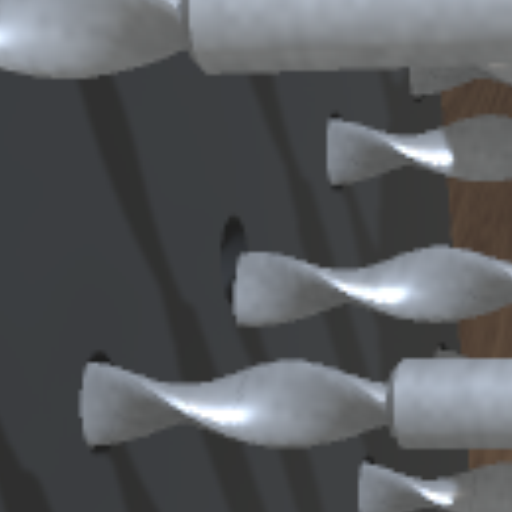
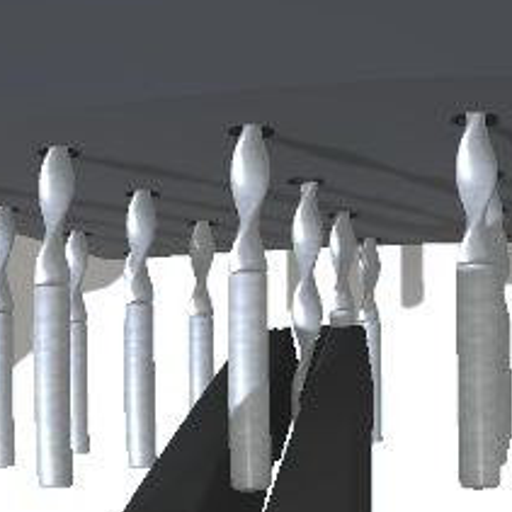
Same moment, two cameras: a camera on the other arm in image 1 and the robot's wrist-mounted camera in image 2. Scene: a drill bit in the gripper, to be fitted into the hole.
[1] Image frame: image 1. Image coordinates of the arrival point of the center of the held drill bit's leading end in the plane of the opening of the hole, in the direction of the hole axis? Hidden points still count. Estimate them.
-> (237, 289)

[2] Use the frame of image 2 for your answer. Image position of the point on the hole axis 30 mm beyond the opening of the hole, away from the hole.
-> (305, 366)

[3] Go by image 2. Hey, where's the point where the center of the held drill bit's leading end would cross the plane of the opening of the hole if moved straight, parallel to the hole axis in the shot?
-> (309, 184)

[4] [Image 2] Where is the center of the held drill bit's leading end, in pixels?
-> (309, 185)

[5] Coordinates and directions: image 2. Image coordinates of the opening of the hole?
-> (306, 181)

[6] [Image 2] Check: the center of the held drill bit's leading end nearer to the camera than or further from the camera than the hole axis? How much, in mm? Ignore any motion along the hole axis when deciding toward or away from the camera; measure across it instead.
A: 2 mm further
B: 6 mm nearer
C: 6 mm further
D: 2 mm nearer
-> A

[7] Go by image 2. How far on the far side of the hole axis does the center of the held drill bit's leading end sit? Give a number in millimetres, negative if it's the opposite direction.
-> 2

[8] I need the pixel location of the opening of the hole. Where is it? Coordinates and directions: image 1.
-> (234, 260)

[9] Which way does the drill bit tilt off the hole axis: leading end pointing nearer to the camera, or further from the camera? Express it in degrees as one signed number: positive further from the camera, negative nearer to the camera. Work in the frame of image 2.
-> 0.8

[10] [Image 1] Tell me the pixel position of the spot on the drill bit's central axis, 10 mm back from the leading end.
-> (376, 286)

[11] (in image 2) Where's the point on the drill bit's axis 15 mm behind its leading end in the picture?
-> (307, 275)

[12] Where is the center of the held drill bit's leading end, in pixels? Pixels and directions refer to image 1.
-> (240, 289)
